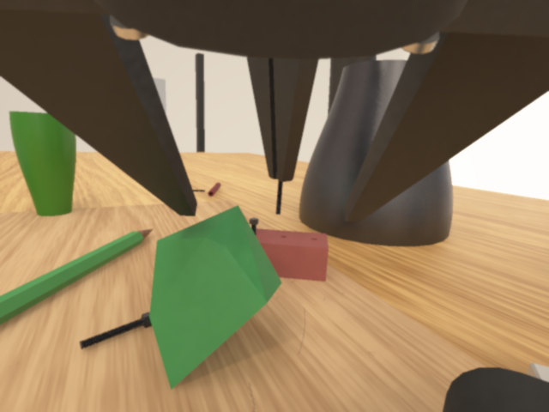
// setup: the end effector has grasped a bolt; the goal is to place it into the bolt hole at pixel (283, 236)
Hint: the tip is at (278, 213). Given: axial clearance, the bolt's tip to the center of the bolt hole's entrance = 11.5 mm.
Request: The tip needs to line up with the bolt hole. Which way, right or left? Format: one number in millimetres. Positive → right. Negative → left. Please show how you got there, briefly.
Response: Tip at (278, 213), bolt hole at (283, 236)
Gap along the axis ≈ 11.5 mm
Pushed straight in, it lands at (277, 233)
Its miss has a component of 6.6 px left
Scale that way ≈ 1.79 px/mm
Offset = 6.6 / 1.79 = 3.7 mm
Answer: 3.7
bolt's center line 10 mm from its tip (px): (279, 196)
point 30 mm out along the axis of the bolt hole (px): (286, 182)
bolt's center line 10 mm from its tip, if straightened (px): (278, 196)
